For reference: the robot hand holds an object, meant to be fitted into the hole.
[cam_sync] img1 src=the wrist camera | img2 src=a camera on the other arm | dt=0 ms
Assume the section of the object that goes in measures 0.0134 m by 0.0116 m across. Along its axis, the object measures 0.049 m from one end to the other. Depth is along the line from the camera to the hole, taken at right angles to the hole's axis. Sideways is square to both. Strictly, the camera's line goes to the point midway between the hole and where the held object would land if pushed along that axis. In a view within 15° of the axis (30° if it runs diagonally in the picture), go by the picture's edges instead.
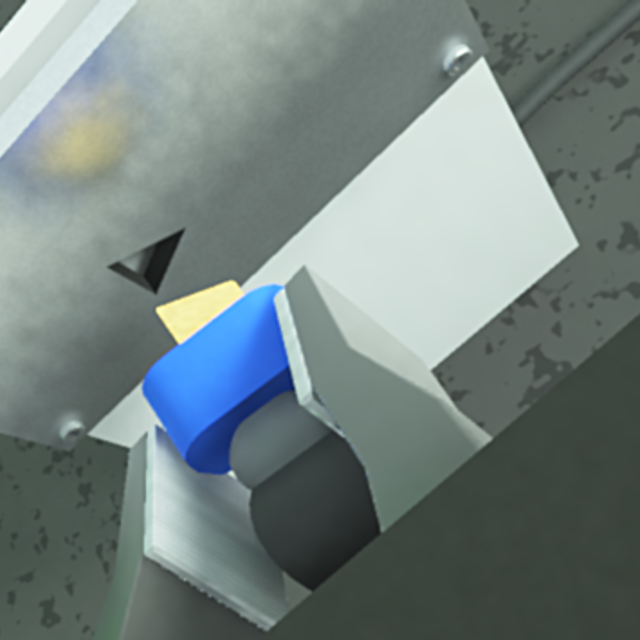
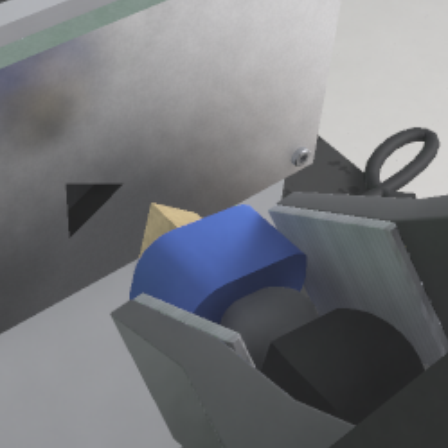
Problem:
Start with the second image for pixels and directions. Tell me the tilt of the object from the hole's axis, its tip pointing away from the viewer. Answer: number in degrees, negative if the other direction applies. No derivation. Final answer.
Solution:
0

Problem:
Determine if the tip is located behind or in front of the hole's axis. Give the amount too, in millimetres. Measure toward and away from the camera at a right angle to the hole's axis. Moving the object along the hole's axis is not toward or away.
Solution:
In front, 5.8 mm

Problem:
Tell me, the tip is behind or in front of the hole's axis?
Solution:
In front

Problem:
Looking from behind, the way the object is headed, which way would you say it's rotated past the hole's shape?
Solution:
Clockwise.

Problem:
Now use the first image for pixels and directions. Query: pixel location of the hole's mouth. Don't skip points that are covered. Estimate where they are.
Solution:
[149, 263]

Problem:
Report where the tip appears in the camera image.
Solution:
[192, 310]

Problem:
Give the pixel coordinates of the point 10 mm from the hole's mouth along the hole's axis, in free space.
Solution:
[177, 303]

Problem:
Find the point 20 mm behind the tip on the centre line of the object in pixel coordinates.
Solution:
[260, 406]

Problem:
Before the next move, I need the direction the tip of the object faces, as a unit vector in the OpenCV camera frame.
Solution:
[-0.47, -0.74, 0.47]

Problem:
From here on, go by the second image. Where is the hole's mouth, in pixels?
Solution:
[86, 202]

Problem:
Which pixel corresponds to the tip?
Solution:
[161, 224]

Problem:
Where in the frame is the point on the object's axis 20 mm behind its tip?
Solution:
[238, 300]

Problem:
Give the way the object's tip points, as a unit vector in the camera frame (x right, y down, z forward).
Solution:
[-0.54, -0.51, 0.67]

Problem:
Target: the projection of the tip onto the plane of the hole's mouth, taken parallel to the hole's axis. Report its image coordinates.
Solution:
[100, 163]

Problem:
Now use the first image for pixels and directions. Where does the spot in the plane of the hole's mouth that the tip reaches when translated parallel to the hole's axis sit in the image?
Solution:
[135, 231]
